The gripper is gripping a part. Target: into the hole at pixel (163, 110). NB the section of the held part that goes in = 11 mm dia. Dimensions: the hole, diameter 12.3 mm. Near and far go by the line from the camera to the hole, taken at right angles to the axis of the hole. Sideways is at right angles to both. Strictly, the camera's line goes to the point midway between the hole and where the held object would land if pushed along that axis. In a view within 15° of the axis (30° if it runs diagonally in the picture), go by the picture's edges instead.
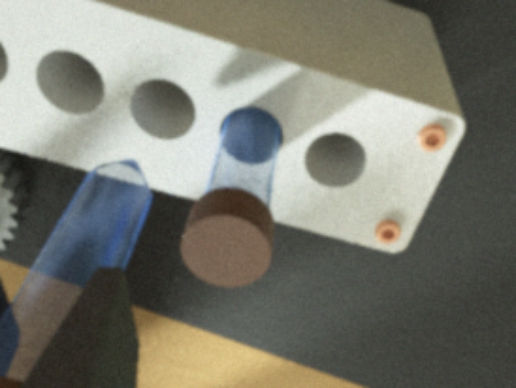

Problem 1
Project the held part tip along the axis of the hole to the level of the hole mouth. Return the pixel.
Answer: x=145, y=136
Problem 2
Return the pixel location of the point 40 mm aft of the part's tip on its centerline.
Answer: x=60, y=309
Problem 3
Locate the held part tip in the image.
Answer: x=131, y=165
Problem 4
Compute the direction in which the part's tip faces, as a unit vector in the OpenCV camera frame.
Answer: [0.00, -0.60, 0.80]
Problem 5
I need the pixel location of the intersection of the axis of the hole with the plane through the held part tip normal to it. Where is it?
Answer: x=150, y=137
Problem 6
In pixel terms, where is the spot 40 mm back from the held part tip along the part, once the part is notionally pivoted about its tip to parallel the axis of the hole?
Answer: x=57, y=318
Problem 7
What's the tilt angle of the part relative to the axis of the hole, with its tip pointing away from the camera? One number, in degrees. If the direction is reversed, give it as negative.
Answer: 3
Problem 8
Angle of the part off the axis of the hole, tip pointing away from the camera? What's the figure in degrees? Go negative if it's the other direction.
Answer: 3
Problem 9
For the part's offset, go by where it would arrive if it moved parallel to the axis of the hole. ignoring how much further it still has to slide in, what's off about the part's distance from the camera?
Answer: it's too far
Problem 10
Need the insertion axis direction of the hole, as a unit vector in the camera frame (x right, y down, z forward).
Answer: [0.02, -0.63, 0.78]
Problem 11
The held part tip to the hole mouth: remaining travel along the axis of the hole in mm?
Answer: 10.9 mm
